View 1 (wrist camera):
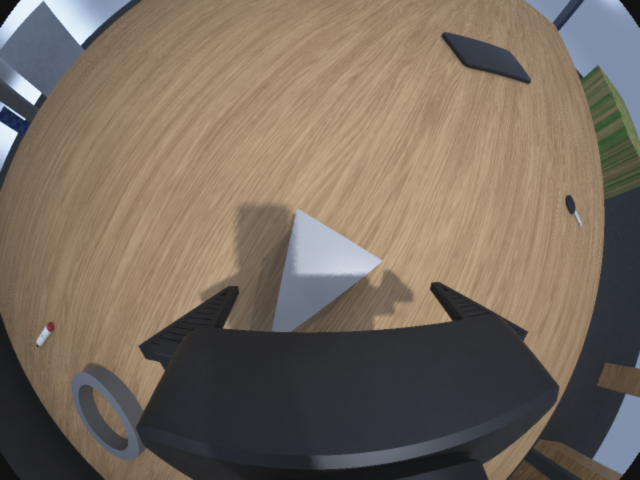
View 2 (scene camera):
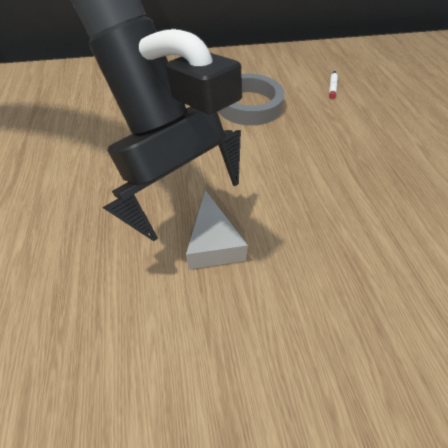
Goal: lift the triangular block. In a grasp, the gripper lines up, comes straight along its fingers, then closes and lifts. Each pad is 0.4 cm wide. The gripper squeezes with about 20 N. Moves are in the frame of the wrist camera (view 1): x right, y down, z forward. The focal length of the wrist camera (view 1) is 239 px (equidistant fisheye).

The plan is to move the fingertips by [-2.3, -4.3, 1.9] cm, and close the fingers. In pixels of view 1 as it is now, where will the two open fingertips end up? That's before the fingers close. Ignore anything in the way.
[212, 206] and [378, 203]

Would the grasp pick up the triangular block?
No

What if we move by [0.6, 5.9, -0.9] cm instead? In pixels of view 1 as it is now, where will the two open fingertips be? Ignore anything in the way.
[256, 403] and [434, 392]

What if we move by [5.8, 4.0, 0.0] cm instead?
[360, 367] and [502, 341]

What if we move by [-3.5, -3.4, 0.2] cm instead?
[178, 218] and [361, 215]

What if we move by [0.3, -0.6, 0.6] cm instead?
[247, 276] and [431, 273]
